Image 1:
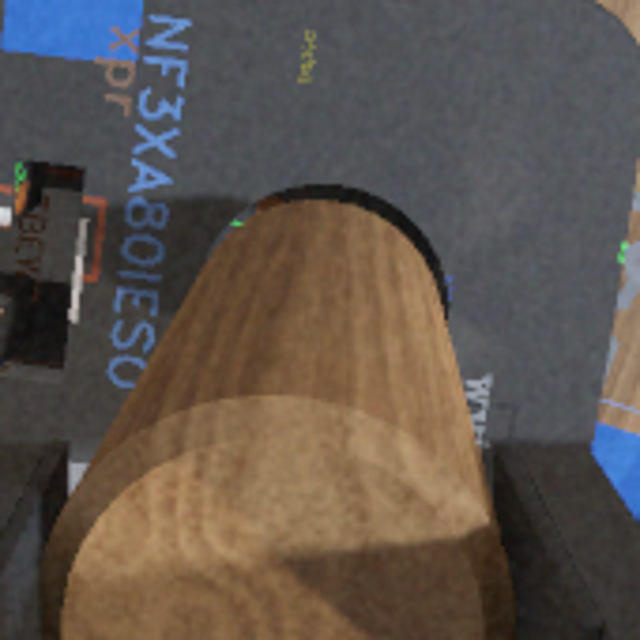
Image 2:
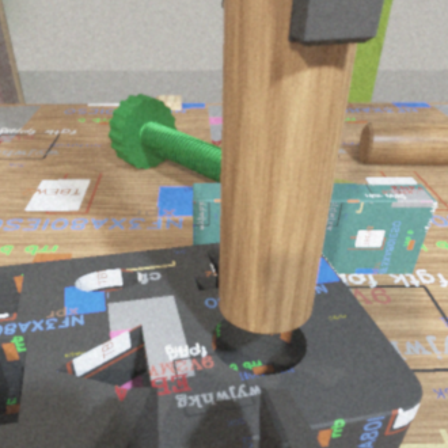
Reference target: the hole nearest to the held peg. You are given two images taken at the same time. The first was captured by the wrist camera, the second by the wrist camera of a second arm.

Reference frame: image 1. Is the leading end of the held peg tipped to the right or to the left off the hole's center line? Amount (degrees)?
1° right
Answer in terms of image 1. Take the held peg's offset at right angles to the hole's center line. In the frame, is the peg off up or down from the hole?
up
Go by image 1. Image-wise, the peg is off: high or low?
High
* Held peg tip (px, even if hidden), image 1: [316, 321]
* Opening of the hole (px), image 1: [321, 310]
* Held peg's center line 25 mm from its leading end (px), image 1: [309, 370]
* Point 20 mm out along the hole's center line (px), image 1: [322, 344]
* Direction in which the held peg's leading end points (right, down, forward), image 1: [0.06, -0.12, 0.99]
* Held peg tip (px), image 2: [264, 308]
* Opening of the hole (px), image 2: [258, 340]
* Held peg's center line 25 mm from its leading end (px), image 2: [270, 238]
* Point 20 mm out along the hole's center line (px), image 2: [264, 291]
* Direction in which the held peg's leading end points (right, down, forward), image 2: [0.01, 0.79, 0.61]
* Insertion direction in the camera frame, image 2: [0.00, 0.78, 0.63]
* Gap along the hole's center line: 13 mm
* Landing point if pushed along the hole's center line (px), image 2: [261, 338]
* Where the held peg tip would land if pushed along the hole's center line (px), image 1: [316, 301]
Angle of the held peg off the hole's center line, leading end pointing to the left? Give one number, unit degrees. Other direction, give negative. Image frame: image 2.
-1
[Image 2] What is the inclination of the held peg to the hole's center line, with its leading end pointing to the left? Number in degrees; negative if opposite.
-1
